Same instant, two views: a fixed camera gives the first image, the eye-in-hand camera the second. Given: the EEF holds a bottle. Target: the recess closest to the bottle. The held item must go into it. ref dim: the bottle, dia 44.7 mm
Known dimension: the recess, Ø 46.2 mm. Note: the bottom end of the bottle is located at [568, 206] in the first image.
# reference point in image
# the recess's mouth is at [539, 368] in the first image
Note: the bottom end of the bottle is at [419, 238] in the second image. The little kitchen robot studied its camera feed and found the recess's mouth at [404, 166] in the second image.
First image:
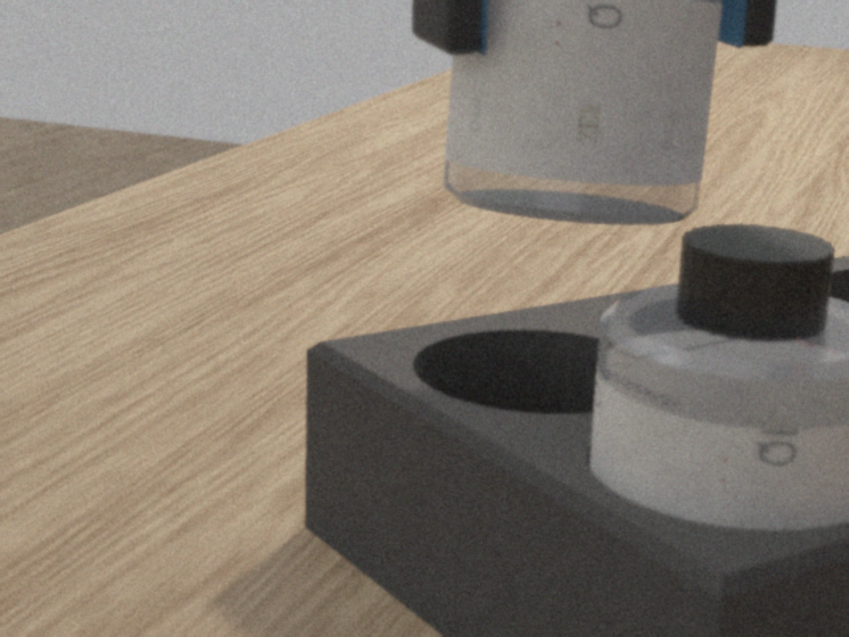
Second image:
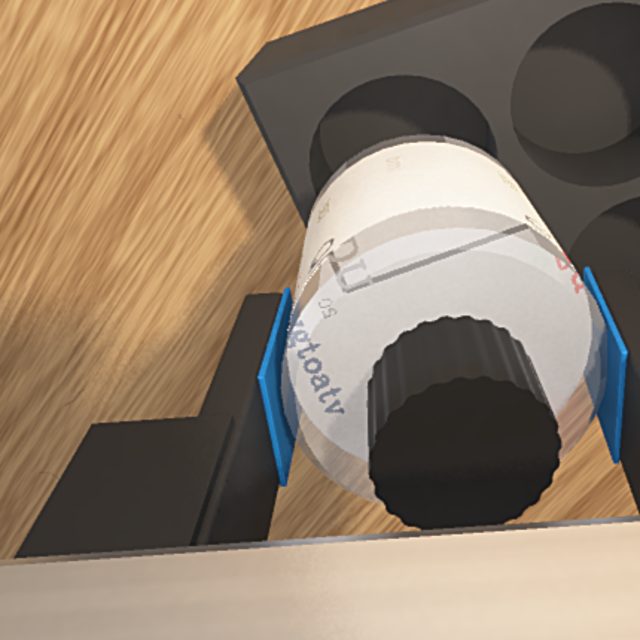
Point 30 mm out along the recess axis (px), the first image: [548, 207]
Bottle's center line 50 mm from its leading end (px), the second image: [456, 412]
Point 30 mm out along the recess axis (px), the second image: [405, 226]
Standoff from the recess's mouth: 30.8 mm
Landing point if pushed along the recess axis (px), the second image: [416, 174]
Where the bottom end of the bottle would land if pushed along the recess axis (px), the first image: [558, 371]
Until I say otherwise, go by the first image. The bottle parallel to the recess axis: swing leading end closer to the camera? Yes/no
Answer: No
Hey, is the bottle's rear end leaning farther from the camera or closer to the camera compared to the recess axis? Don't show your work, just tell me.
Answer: Farther
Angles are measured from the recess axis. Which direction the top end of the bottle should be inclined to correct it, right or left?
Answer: It should be inclined to the left.
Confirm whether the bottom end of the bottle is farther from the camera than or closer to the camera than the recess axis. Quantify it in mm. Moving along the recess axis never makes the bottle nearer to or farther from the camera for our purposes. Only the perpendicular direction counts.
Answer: Closer, 1.2 mm
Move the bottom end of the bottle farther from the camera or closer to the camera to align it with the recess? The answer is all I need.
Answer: Farther
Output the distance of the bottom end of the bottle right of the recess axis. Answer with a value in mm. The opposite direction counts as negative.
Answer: 3.5
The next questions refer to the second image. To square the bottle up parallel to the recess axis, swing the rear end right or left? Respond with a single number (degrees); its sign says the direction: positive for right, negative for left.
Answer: -4
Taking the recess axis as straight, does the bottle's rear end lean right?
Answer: Yes
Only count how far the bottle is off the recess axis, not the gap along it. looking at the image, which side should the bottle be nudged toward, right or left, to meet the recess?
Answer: left
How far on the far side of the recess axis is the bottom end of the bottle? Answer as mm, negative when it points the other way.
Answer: 2.3
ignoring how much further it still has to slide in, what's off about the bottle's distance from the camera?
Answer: it's too far
